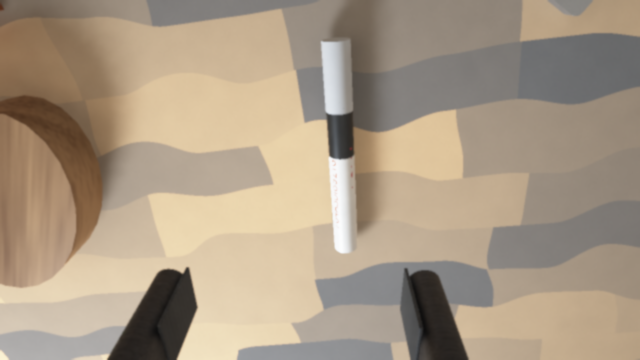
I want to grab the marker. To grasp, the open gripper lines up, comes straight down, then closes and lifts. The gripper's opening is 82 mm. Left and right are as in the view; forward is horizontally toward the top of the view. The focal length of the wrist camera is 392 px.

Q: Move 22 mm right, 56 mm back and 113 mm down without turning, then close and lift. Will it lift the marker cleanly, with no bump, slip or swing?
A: Yes.

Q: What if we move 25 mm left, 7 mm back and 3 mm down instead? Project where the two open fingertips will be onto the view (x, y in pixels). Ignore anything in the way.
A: (138, 295) and (337, 296)
